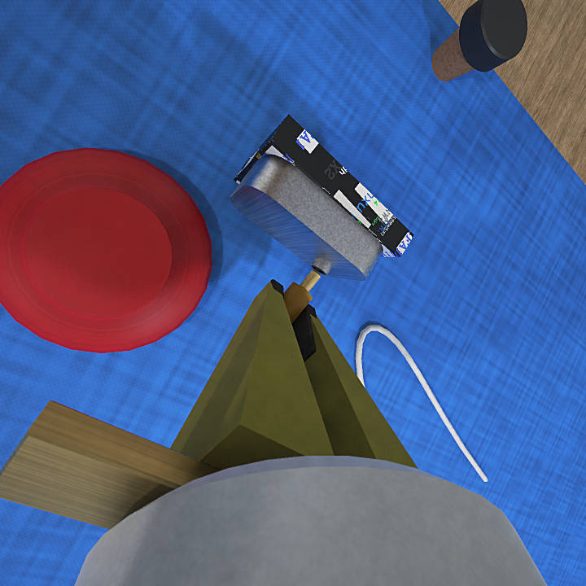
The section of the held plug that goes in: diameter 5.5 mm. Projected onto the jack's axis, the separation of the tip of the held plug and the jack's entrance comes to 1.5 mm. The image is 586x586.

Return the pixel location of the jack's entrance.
(318,270)
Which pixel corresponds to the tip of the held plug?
(317,272)
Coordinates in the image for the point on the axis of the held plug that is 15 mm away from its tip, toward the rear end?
(297,296)
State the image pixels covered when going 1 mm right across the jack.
2.1
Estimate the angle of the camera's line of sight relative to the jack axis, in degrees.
78
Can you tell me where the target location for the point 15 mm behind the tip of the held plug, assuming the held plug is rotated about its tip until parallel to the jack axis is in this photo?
(300,299)
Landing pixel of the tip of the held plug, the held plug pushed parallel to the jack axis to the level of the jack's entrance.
(318,270)
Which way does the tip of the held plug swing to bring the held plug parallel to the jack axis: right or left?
Left
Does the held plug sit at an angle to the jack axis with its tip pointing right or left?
Right
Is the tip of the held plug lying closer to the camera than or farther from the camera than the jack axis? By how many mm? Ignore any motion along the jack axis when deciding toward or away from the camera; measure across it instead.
Unclear from this view: probably between 3 mm closer and 7 mm farther. I'd look again from closer, or from another side.
